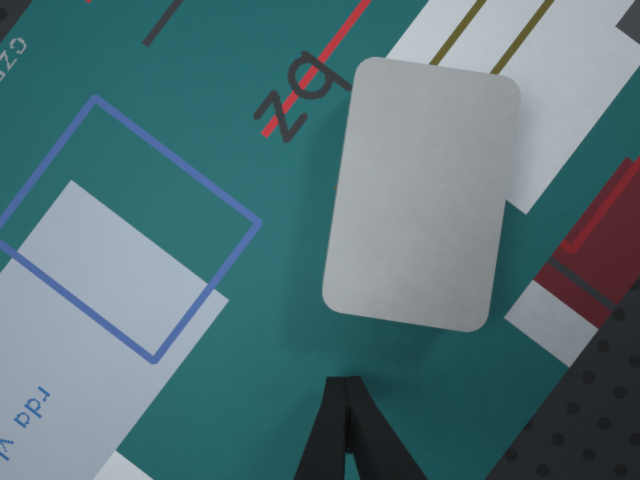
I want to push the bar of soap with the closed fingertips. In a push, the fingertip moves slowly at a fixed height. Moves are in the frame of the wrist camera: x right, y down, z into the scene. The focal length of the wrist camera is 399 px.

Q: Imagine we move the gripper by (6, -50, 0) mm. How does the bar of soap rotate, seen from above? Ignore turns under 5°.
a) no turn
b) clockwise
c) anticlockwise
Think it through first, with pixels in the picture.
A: The push goes from (344, 396) to (359, 266).
In the picture, it goes mostly up.
The center of mass is at (412, 198).
The push's line passes left of the center of mass.
Pushing up, left of the center of mass, turns it clockwise.
Answer: b
